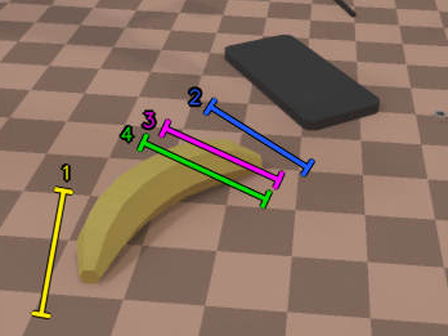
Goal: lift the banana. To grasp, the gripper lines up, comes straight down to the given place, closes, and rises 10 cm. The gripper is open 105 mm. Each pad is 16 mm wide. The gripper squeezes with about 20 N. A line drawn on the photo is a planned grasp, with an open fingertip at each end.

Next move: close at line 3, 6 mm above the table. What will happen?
It's held firmly, and lifts cleanly.
